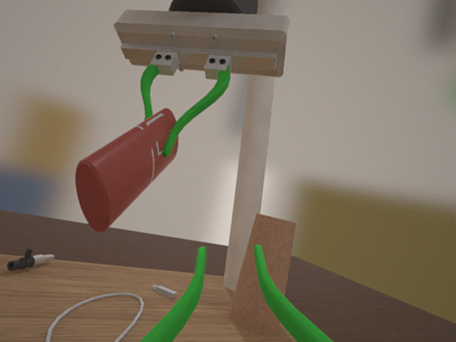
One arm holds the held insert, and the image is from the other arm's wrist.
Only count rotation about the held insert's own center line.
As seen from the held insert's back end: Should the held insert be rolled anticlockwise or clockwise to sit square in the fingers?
clockwise
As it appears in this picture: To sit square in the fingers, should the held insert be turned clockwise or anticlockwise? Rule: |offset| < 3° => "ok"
anticlockwise
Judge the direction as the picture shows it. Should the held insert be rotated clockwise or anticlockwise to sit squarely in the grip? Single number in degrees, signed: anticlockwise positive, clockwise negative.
4
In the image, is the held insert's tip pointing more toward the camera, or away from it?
toward
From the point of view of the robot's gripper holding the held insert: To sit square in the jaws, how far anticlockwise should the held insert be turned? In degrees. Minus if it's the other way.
-4
